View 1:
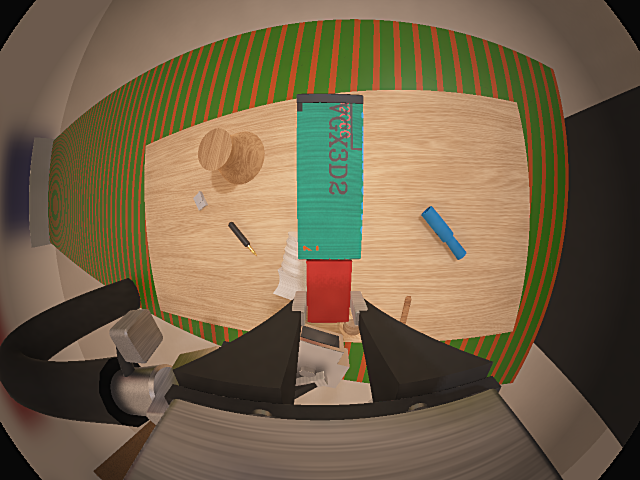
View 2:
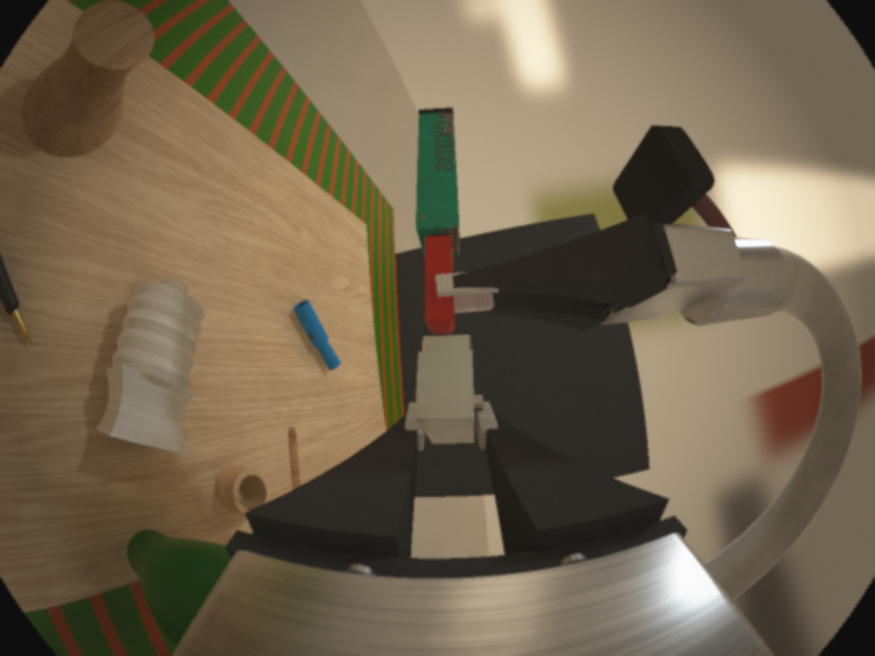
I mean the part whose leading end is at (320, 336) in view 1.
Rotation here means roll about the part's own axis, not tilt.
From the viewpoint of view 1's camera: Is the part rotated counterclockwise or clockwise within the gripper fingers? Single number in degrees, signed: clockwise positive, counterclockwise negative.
5.7
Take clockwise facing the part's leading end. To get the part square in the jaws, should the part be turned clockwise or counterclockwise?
Counterclockwise
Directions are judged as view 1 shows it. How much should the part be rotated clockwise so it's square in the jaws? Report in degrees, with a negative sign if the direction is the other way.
-5.7
